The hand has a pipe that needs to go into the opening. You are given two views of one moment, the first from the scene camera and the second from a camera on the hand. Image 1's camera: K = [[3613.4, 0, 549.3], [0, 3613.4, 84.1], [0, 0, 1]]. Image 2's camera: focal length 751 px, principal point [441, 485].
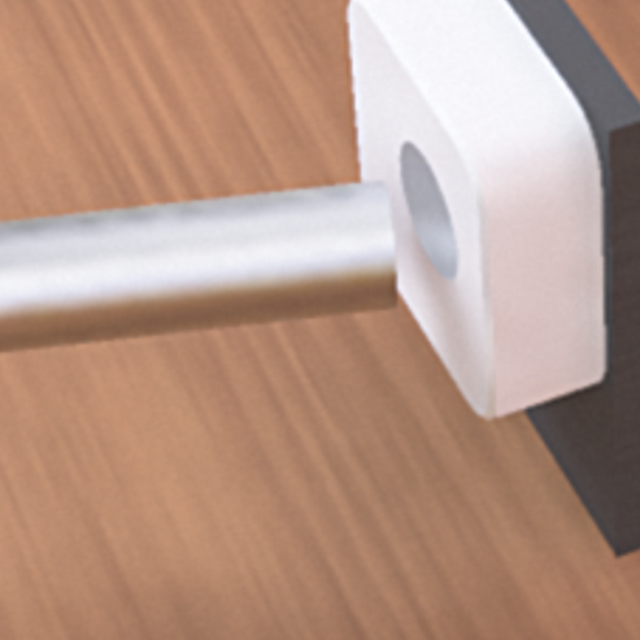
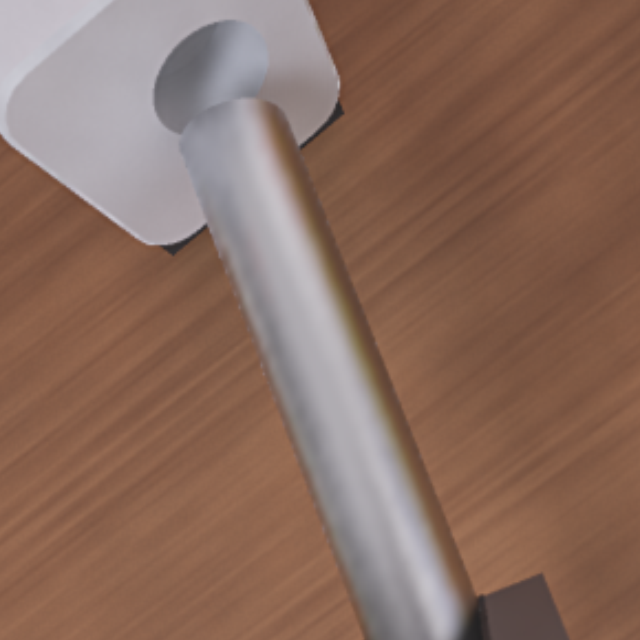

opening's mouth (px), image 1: [428, 210]
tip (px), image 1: [390, 244]
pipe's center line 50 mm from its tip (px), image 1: [14, 285]
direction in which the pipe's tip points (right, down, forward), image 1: [0.99, -0.10, 0.11]
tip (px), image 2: [235, 138]
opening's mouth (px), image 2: [212, 81]
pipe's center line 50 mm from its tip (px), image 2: [349, 434]
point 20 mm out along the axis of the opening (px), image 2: [293, 182]
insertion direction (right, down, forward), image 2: [-0.61, -0.78, 0.10]
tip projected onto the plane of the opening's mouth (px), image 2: [217, 114]
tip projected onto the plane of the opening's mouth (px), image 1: [423, 233]
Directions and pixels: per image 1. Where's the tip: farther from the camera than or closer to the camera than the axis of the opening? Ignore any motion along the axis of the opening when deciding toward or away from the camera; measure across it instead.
farther
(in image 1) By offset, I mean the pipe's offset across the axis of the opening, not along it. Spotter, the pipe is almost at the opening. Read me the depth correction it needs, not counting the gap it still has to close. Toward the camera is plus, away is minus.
+6.2 mm
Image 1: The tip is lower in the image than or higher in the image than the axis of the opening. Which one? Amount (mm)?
lower, 2.6 mm
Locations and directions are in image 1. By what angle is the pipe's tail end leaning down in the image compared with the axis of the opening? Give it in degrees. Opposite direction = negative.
-12.3
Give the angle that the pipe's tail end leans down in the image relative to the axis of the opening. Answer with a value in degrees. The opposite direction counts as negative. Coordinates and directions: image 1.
-12.3
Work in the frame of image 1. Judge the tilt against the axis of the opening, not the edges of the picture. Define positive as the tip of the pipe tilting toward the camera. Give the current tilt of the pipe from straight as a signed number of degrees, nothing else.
10.7
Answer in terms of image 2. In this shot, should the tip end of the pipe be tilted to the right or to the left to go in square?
It should be tilted to the left.
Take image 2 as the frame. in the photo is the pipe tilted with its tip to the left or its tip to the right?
right
